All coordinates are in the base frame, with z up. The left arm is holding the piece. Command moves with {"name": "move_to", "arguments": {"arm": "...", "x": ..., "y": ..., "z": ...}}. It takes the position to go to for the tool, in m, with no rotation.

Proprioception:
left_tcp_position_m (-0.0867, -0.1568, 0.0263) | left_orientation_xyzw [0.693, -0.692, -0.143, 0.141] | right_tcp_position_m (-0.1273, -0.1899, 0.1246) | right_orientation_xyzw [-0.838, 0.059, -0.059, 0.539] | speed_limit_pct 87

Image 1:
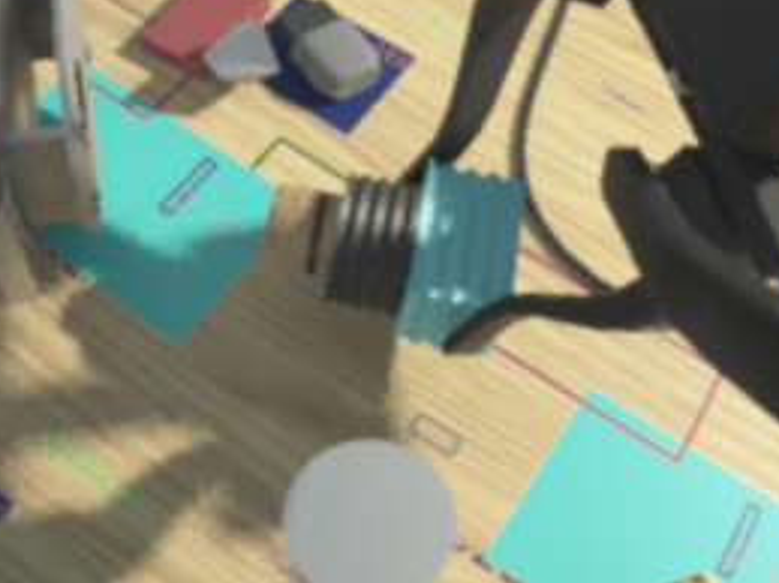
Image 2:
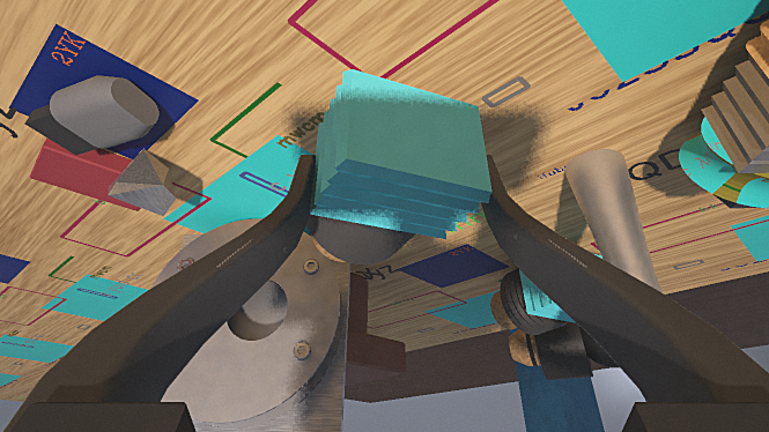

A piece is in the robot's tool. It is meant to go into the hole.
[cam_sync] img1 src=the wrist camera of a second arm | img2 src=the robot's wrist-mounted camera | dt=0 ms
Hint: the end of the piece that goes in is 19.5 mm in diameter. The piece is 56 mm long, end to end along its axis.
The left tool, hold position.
{"name": "move_to", "arguments": {"arm": "left", "x": -0.0867, "y": -0.1568, "z": 0.0263}}
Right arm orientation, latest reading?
[-0.838, 0.059, -0.059, 0.539]
